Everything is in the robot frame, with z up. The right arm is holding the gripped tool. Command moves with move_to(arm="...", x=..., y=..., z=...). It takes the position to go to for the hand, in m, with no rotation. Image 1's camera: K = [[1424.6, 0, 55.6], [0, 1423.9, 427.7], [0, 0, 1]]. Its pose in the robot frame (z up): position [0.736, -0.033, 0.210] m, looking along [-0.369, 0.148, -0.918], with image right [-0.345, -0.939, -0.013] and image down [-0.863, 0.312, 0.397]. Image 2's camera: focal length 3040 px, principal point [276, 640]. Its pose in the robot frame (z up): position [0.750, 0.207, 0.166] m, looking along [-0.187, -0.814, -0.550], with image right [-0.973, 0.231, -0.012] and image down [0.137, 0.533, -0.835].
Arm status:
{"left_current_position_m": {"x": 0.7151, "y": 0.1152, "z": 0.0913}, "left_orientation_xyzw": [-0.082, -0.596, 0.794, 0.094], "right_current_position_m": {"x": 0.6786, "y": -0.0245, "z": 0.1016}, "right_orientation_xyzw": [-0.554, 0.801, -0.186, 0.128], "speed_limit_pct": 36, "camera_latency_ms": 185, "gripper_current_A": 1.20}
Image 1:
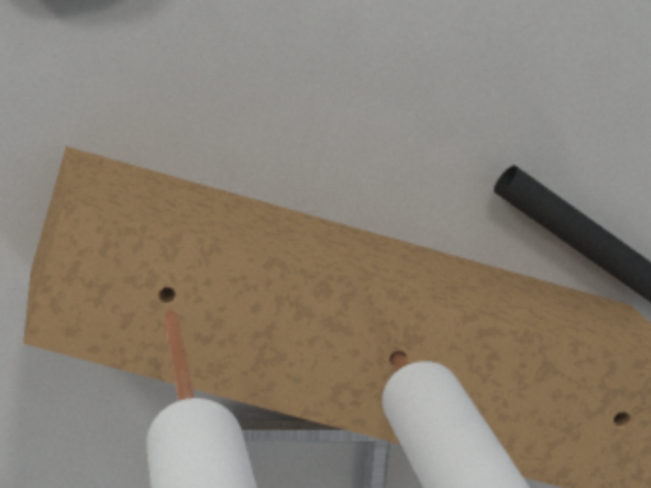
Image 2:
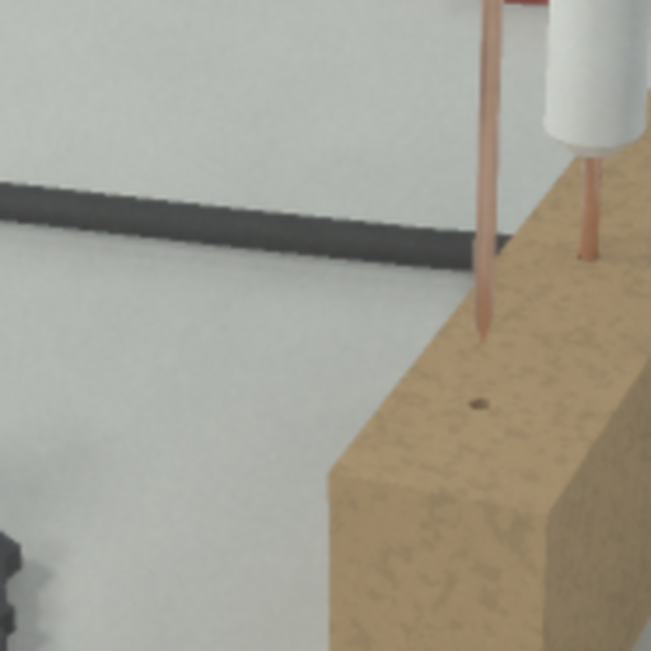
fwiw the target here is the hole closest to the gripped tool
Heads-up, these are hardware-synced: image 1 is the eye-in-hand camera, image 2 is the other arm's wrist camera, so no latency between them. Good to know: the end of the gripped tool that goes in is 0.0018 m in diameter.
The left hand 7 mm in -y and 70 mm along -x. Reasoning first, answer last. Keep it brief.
Now at {"x": 0.7151, "y": 0.1152, "z": 0.0913}
Move by {"x": -0.0700, "y": -0.0070, "z": 0.0000}
x: 0.7151 - 0.0700 = 0.6451
y: 0.1152 - 0.0070 = 0.1082
z: 0.0913 + 0.0000 = 0.0913
Final answer: move_to(arm="left", x=0.6451, y=0.1082, z=0.0913)
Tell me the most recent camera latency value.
185 ms
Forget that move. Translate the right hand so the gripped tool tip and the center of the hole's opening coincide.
move_to(arm="right", x=0.6786, y=-0.0246, z=0.0954)
